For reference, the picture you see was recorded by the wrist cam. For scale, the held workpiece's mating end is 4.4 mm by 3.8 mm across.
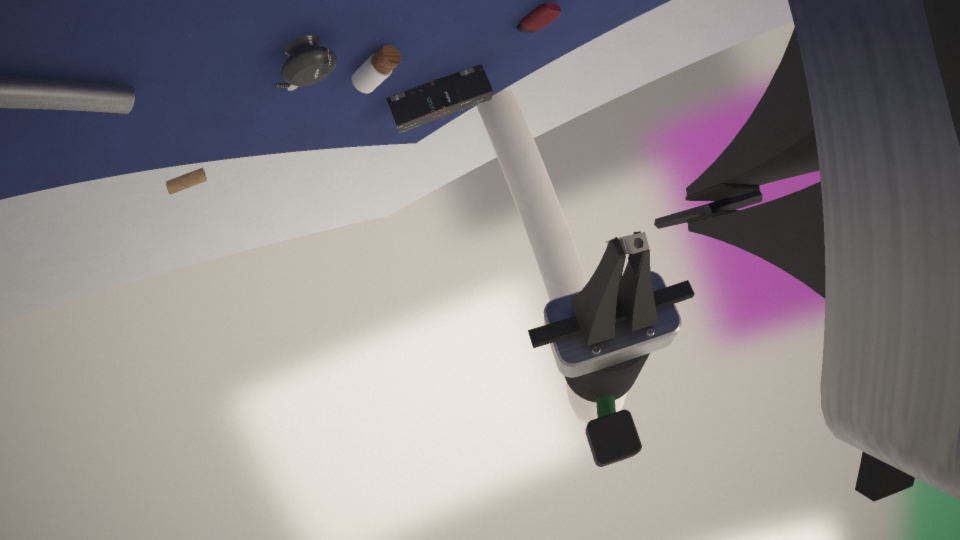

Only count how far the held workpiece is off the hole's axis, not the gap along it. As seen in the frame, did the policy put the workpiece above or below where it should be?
Above

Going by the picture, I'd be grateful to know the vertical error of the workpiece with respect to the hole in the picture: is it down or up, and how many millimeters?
Up, 6.0 mm

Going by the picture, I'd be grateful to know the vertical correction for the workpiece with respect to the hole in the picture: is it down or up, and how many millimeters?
Down, 6.0 mm
